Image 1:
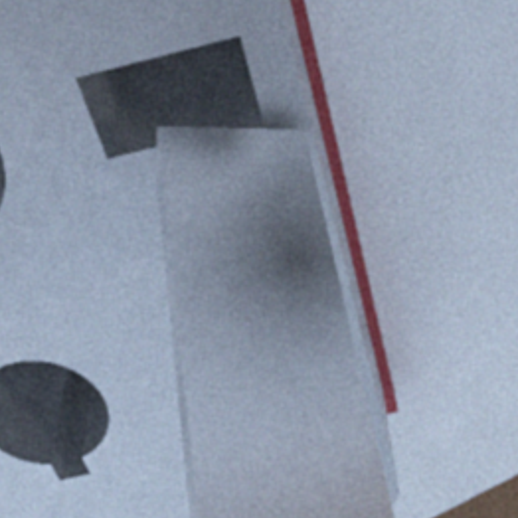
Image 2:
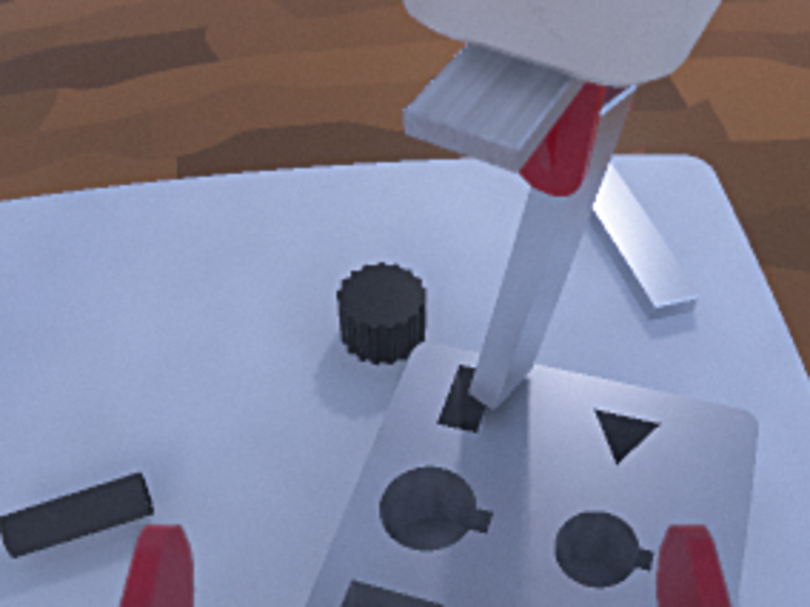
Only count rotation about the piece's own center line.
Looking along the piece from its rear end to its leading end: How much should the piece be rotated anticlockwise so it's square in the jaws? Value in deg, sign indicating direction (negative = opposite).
8

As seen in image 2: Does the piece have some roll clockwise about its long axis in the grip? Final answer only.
Yes

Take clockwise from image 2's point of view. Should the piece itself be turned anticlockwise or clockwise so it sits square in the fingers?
Anticlockwise
